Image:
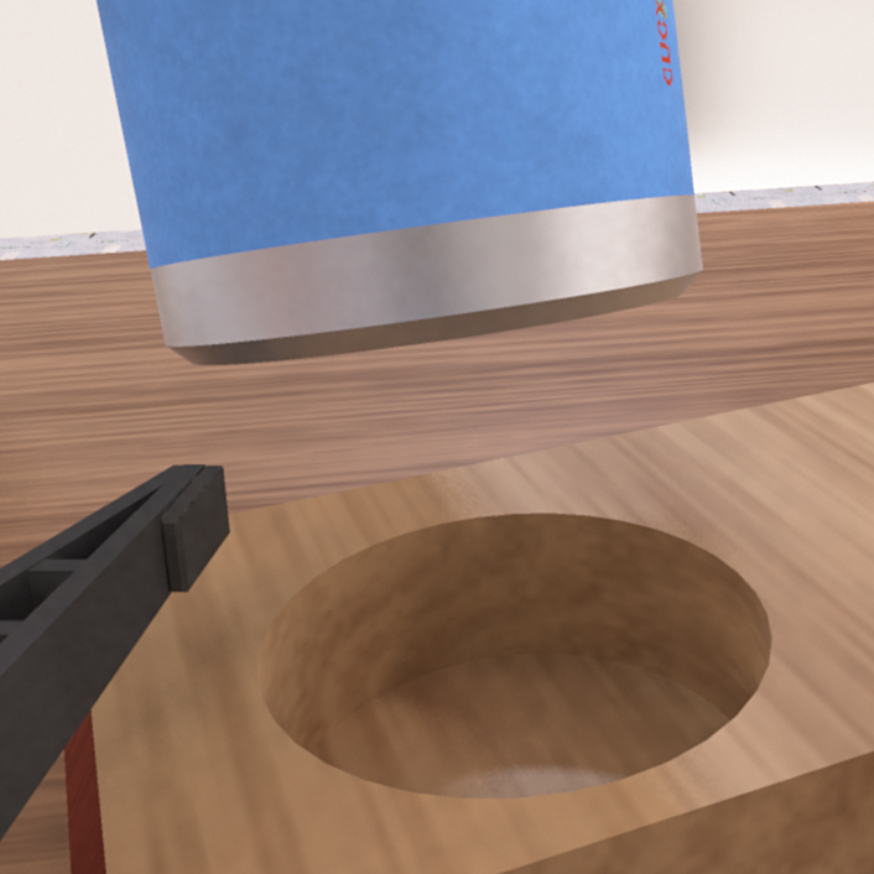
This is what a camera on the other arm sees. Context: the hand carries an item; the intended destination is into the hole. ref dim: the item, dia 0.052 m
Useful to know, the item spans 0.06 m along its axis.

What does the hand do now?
Tilt the item's tail end 4 deg right and 15 deg towards the camera, pivoting on its lower end. Move the item 5.2 mm right. Then guide it straight in.
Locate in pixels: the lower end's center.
[442, 324]
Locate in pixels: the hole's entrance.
[516, 629]
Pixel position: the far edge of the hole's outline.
[503, 514]
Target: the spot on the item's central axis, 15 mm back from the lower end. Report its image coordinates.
[418, 169]
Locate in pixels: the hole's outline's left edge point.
[260, 651]
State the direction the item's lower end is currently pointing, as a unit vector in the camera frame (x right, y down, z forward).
[0.13, 0.97, 0.19]
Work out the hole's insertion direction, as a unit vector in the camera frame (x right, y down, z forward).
[0.04, 0.90, 0.43]
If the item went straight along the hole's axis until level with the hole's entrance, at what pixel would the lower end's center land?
[469, 634]
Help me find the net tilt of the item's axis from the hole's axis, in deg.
15
